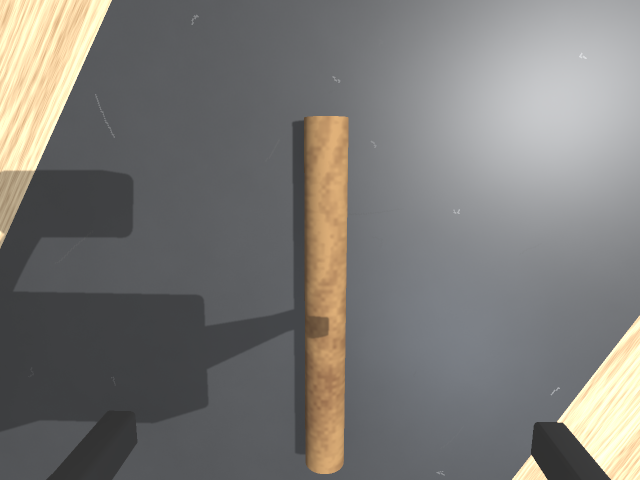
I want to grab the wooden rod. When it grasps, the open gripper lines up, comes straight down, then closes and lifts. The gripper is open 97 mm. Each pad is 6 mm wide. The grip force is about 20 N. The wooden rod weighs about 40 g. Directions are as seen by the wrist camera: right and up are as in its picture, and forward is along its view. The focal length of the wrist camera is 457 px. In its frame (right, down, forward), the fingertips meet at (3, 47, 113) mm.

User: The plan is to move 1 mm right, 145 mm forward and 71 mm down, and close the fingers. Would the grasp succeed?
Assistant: Yes.
